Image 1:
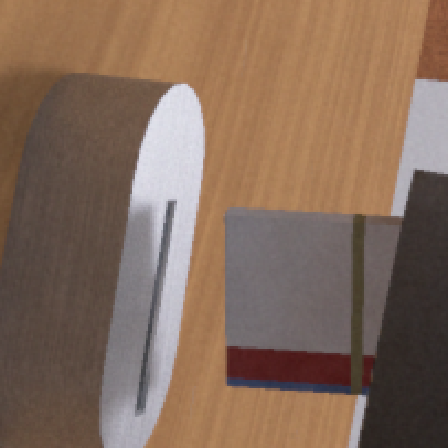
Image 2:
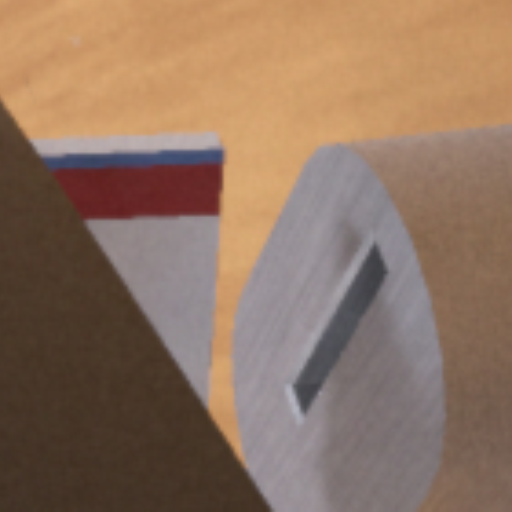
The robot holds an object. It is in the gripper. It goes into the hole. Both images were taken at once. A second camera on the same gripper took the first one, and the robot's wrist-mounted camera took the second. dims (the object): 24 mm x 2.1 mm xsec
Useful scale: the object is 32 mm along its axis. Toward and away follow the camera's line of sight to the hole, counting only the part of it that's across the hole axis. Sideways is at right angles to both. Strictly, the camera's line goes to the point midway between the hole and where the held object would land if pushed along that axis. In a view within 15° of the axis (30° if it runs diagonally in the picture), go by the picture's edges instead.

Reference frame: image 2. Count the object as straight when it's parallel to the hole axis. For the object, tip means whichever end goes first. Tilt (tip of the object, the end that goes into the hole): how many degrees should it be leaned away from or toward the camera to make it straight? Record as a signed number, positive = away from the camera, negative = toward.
6°
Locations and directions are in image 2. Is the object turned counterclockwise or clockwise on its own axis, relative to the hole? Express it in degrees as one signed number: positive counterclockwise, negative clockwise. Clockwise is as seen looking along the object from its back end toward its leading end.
27
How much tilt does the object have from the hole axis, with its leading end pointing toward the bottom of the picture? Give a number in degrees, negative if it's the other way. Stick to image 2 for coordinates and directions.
4
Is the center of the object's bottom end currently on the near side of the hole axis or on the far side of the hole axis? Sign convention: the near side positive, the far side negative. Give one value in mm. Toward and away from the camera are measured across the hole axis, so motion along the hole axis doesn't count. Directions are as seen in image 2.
-3.7
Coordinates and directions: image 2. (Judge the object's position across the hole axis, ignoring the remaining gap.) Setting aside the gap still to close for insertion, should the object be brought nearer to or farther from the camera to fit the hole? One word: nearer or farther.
nearer
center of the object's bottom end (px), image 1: (226, 297)
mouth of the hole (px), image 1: (155, 305)
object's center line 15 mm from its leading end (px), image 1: (343, 304)
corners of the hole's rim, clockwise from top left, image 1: (168, 203), (174, 203), (143, 409), (136, 413)
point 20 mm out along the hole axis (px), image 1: (312, 328)
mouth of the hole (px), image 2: (332, 332)
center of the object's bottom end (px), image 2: (213, 276)
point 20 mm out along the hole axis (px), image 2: (75, 365)
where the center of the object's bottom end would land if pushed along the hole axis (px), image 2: (300, 265)
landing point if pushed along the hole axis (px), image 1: (174, 290)
